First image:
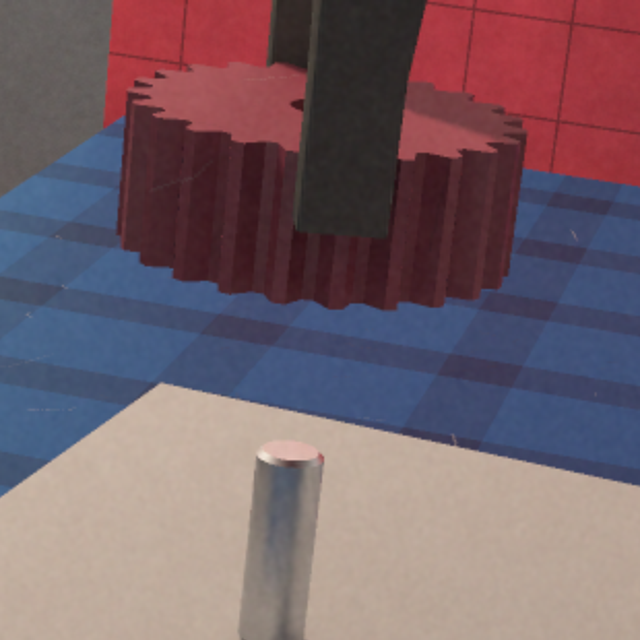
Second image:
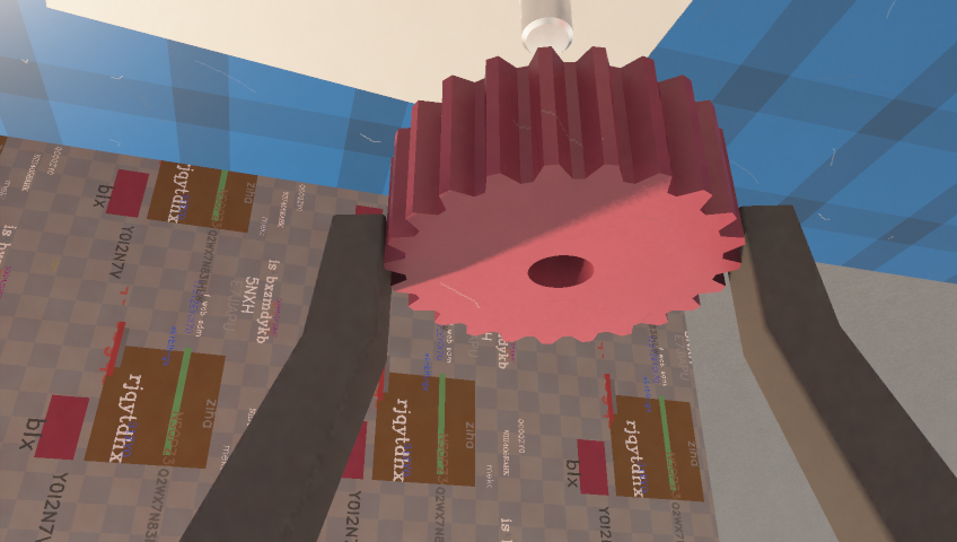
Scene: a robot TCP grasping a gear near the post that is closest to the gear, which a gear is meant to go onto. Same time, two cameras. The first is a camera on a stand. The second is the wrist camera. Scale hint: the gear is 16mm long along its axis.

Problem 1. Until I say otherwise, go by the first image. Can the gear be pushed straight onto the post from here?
Yes. It's lined up and straight, so guide it straight on.
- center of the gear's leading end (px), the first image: (312, 250)
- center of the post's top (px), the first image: (290, 450)
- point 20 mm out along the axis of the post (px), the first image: (308, 286)
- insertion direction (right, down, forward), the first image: [-0.10, 0.93, 0.36]
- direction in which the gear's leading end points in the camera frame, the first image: [-0.09, 0.93, 0.36]
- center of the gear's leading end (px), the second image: (554, 167)
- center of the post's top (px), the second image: (547, 40)
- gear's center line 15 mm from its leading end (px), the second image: (560, 262)
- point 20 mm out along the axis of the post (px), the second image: (554, 143)
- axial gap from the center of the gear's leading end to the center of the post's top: 24 mm
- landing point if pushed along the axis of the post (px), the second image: (546, 40)
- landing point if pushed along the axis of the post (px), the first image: (290, 449)
